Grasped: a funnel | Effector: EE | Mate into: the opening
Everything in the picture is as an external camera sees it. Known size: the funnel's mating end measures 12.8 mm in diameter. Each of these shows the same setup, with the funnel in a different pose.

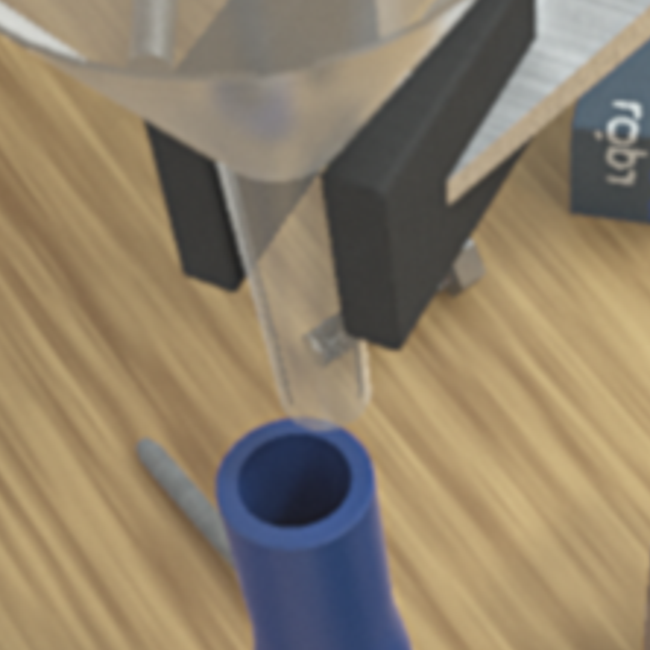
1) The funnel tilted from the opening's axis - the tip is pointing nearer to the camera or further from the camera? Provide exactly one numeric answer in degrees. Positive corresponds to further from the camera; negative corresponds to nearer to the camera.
0

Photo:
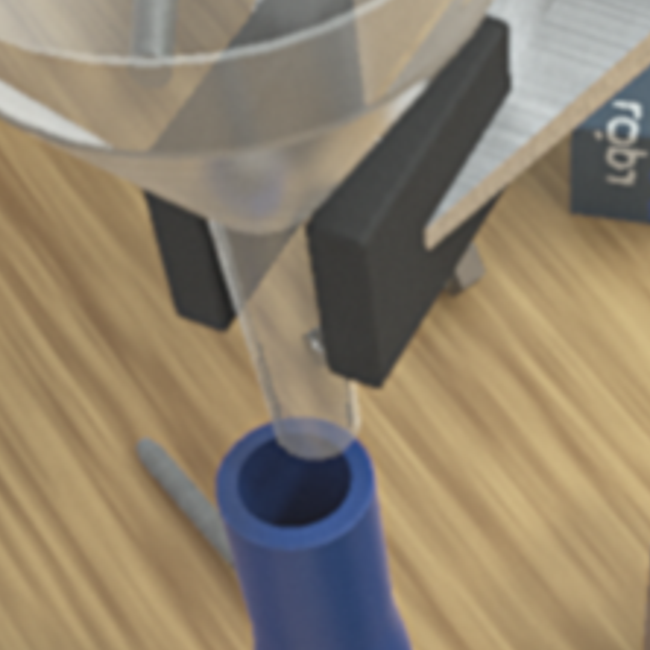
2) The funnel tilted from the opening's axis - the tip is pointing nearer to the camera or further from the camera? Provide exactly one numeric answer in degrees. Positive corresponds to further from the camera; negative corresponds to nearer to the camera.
0

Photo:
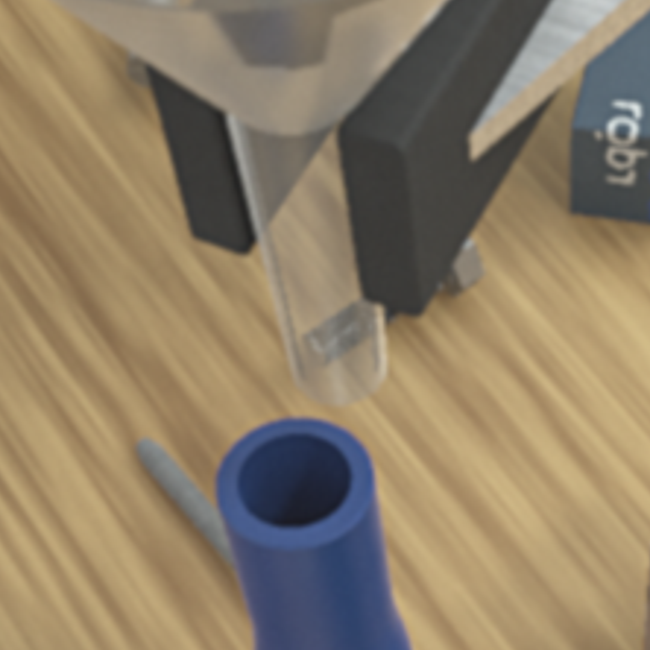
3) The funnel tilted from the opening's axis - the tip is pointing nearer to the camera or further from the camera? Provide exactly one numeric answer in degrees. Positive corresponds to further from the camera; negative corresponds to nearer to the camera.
0

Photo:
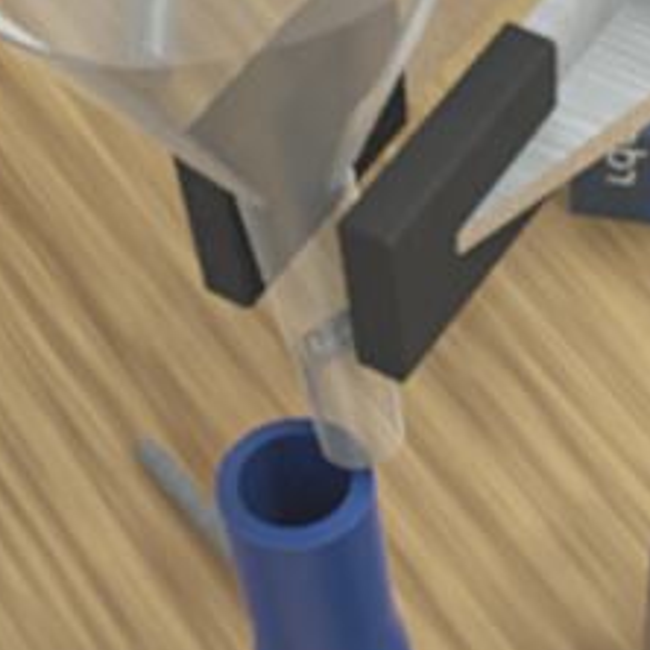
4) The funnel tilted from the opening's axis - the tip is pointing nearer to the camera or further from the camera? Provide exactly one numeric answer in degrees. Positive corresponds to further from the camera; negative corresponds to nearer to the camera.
-9

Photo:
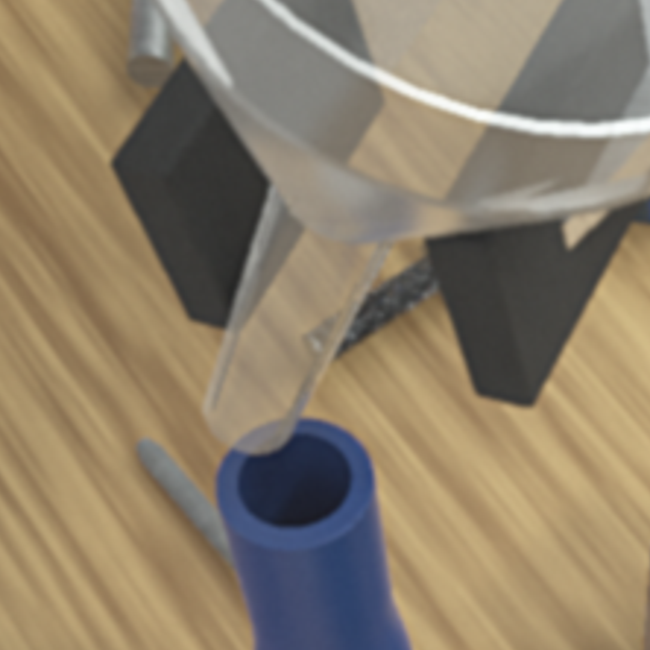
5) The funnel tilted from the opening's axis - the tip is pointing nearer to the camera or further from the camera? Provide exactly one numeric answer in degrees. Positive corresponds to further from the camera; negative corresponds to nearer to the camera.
9

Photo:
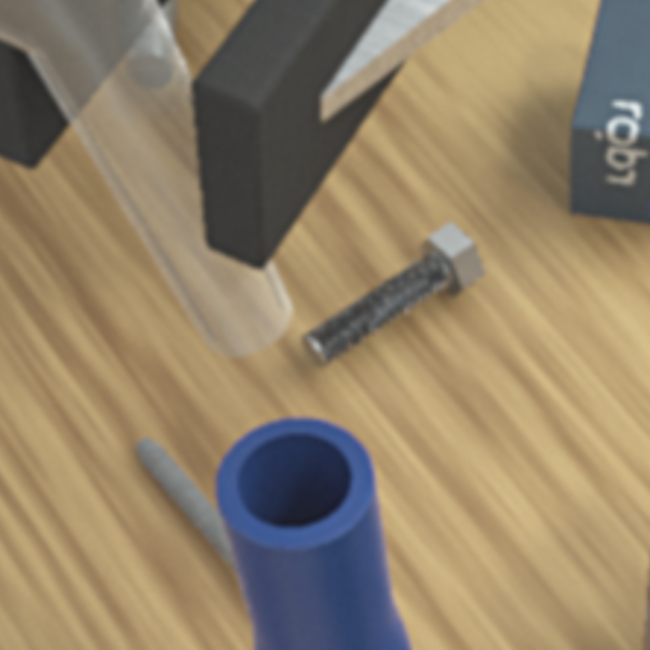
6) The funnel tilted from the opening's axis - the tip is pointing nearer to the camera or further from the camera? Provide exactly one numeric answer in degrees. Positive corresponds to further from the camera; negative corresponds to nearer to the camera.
-9

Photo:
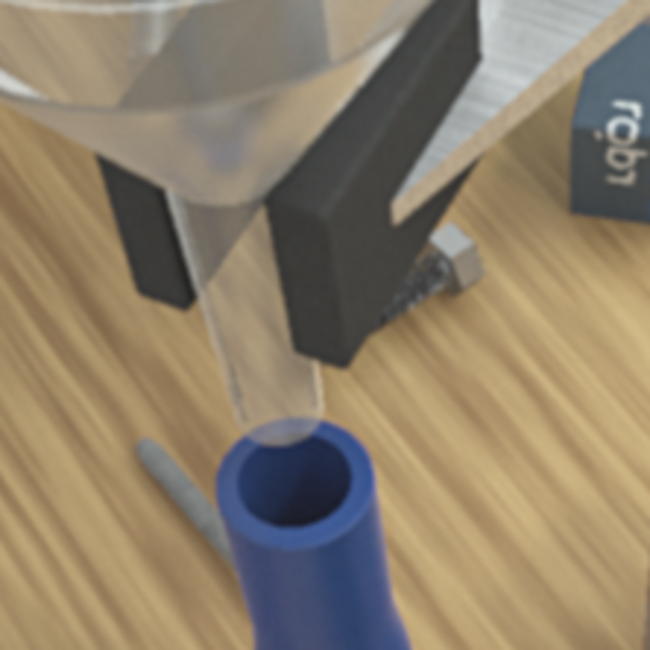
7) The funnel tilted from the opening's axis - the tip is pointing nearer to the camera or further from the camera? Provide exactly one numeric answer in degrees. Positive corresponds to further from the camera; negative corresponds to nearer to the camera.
0

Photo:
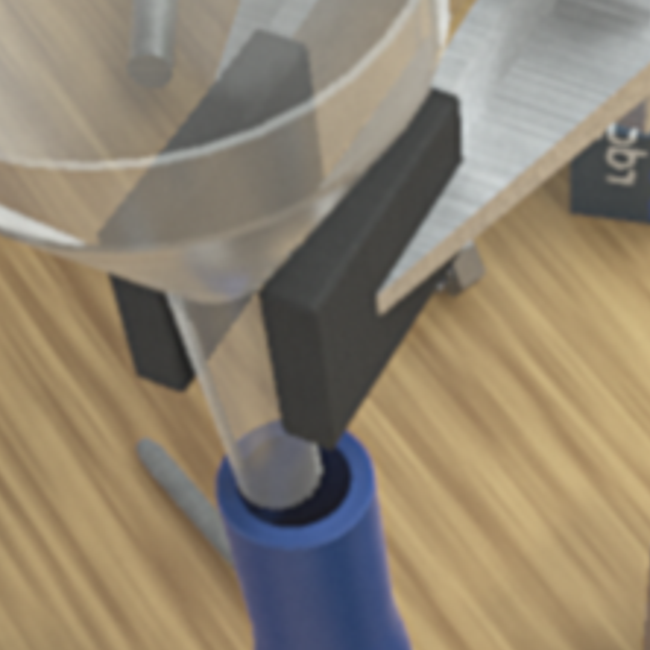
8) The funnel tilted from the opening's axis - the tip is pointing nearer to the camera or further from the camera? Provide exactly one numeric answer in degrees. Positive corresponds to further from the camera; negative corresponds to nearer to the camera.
1
